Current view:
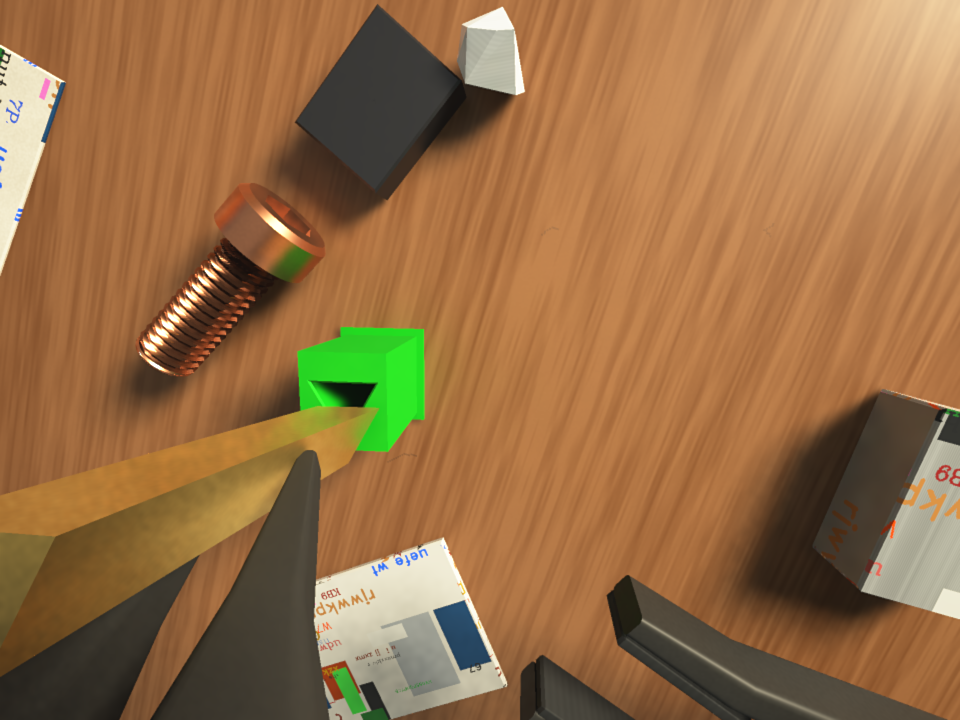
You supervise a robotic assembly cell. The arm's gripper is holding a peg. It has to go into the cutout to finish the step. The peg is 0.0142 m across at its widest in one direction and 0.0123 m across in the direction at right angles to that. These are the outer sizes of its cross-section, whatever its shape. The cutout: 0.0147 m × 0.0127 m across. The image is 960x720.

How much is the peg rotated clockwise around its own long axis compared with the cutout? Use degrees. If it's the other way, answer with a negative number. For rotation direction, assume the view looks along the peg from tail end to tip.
-1

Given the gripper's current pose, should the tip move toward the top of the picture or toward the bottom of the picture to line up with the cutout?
up

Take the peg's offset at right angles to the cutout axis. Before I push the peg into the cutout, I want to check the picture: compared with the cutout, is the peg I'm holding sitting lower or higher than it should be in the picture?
lower

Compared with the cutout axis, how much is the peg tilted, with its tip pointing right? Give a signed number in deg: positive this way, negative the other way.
4

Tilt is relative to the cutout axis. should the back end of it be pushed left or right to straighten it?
right

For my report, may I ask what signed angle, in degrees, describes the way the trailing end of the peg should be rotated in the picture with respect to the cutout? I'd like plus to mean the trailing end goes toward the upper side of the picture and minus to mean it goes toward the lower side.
-8°

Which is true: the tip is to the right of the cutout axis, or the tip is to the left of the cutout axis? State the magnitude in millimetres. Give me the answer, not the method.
right, 1.7 mm

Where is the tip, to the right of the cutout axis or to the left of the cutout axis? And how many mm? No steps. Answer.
right, 1.7 mm
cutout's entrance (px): (343, 402)
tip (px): (348, 425)
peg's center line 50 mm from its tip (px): (161, 505)
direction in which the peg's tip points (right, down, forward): [0.14, -0.04, 0.99]
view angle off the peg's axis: 26 degrees
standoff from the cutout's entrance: 2.1 mm
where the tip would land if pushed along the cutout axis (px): (351, 422)
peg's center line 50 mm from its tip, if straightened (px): (191, 562)
